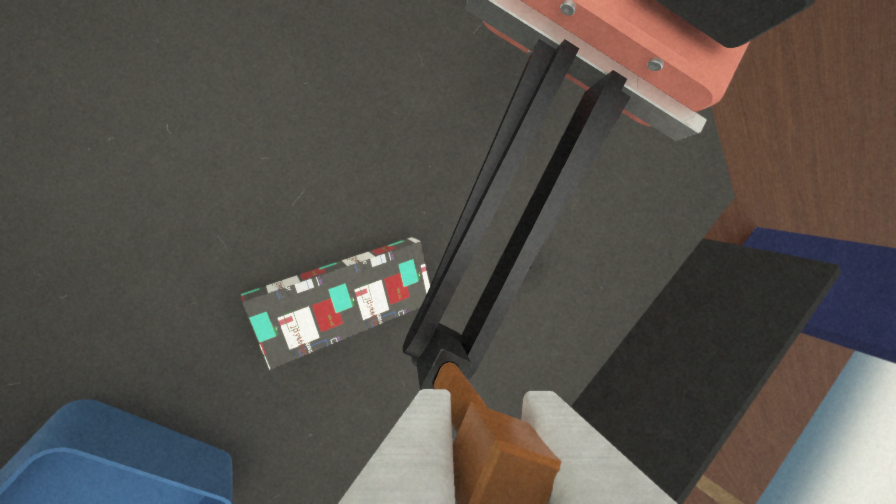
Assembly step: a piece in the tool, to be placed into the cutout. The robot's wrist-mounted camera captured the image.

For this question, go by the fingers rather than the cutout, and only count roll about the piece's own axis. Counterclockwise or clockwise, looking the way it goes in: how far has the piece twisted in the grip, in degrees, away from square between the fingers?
clockwise, 23 degrees

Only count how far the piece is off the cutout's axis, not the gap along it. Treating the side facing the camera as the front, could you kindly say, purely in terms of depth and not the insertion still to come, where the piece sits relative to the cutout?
In front of it

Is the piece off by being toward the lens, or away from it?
Toward the lens, 3 mm.

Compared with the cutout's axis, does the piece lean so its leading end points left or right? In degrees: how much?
6° left

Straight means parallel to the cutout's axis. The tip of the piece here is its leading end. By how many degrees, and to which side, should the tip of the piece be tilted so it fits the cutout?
6° to the right

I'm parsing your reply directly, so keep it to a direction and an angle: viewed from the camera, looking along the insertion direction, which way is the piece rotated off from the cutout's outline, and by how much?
counterclockwise 4°

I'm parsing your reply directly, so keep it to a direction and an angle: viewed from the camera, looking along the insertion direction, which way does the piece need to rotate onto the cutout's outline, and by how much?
clockwise 4°
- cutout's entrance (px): (446, 377)
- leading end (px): (446, 378)
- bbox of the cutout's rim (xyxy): [433, 362, 459, 392]
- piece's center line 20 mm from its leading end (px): (466, 410)
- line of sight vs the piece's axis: 24°
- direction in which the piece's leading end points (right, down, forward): [-0.22, -0.06, 0.97]
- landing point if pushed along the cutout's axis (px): (443, 369)
